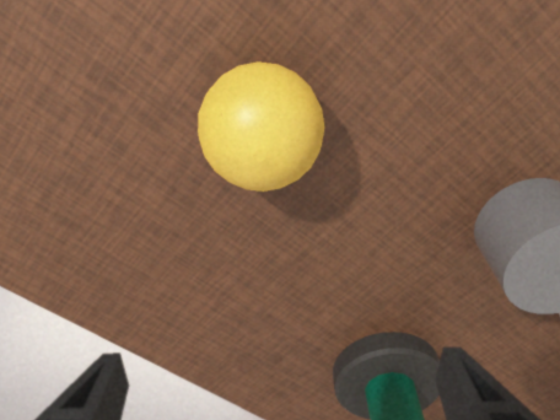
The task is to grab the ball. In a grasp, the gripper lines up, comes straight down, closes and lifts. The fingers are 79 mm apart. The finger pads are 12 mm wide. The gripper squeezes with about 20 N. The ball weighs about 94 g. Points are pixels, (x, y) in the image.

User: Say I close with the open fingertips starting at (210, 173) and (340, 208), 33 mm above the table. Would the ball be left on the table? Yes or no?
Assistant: Yes
